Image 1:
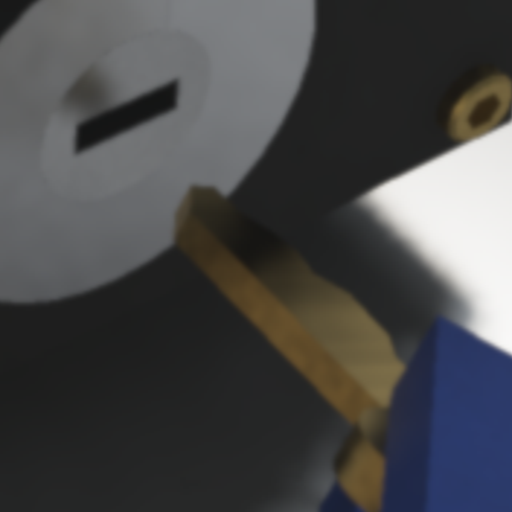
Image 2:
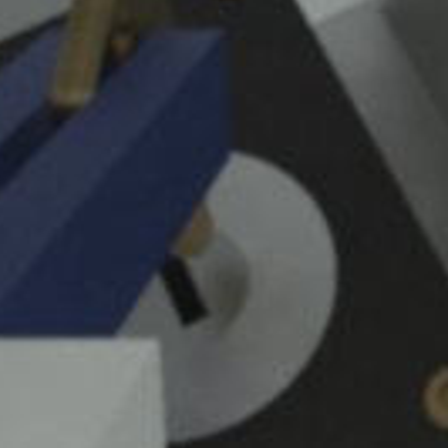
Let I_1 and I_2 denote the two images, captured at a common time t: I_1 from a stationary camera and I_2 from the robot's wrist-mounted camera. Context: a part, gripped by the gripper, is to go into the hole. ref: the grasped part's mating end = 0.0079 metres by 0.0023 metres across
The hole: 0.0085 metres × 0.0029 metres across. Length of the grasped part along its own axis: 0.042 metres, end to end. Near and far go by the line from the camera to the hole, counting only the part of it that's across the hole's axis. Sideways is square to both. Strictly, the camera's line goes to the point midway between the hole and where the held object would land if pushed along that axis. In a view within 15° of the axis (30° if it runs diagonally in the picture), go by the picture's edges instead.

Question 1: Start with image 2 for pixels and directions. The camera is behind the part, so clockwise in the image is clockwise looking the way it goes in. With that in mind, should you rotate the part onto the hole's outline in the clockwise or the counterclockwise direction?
Rotate it in the counterclockwise direction.

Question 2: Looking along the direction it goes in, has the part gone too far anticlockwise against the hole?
No

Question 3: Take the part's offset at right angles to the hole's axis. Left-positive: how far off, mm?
-4.2 mm

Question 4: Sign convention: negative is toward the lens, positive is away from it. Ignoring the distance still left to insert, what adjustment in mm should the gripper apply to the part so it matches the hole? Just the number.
-1.5

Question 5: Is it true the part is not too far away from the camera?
No
